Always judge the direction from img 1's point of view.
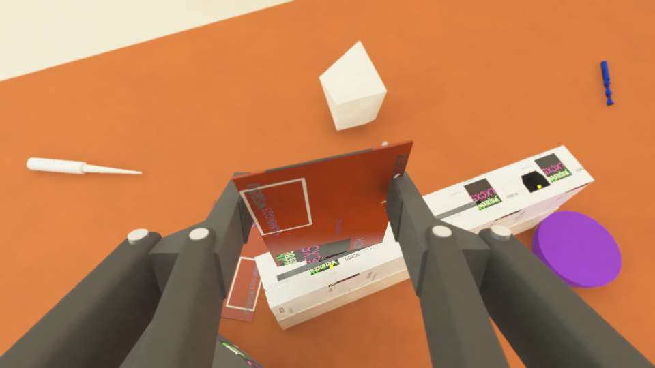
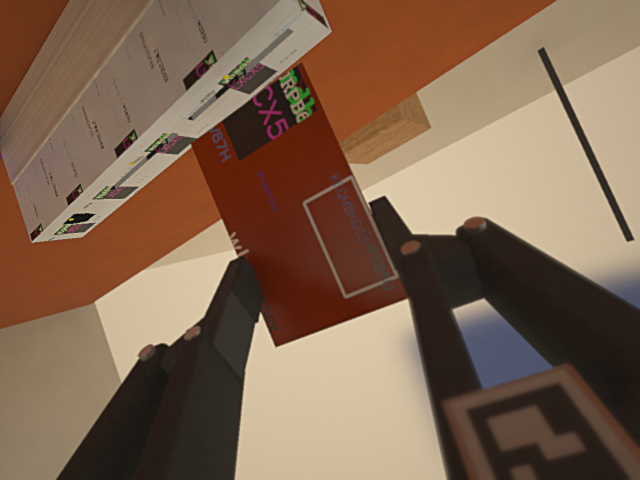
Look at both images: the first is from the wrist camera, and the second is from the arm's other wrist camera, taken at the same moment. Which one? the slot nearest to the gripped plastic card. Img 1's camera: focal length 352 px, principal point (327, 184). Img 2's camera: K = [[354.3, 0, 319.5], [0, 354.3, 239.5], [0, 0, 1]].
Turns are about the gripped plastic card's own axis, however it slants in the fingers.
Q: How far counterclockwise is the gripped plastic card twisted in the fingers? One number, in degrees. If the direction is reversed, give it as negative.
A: 12.1
